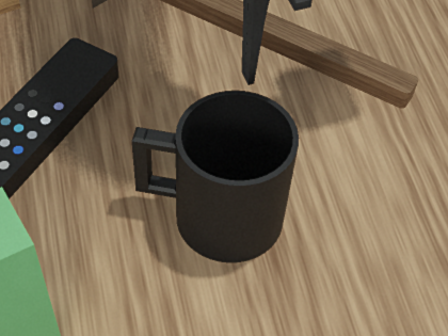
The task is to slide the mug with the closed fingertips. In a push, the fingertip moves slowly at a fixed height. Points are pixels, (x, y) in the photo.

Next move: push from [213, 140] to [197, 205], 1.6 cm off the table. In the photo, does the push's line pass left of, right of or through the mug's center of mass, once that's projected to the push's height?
Left of it

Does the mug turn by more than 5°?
Yes
